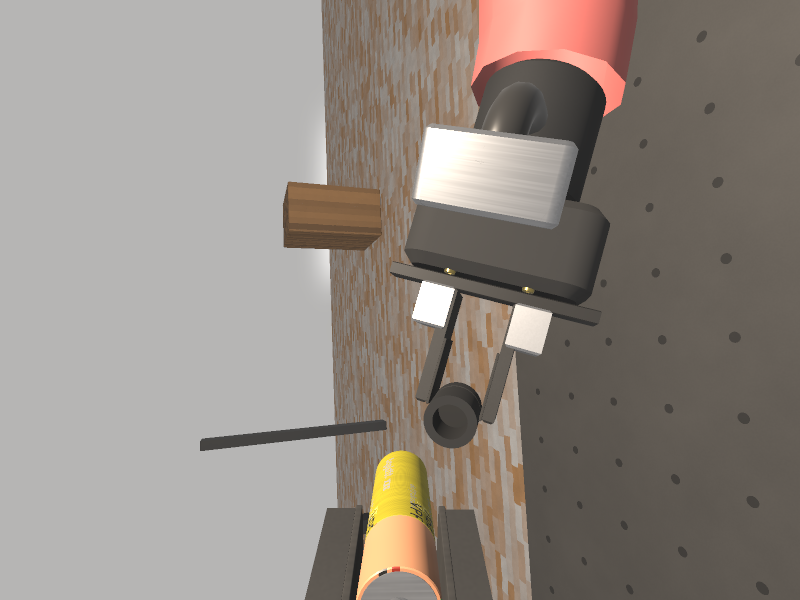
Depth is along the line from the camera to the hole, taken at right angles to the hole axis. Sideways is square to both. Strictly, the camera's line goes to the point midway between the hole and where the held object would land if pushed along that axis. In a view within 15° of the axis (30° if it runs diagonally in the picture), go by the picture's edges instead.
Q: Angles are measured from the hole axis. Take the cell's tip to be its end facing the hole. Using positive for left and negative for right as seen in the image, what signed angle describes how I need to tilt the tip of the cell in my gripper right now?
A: -13°
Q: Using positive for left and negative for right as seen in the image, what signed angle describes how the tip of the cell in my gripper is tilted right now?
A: 13°
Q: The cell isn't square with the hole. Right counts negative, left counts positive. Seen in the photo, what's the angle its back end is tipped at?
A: -13°
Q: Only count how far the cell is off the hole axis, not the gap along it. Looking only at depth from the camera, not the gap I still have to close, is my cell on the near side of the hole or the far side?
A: It's on the near side.
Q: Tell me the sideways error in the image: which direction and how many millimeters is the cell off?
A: Left, 5.9 mm
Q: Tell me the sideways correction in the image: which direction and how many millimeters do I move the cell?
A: Right, 5.9 mm
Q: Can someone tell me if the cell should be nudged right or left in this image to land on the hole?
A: It should be nudged right.
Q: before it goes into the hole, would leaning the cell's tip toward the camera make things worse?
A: no
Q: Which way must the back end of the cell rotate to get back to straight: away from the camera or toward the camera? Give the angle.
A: Away from the camera, 9°
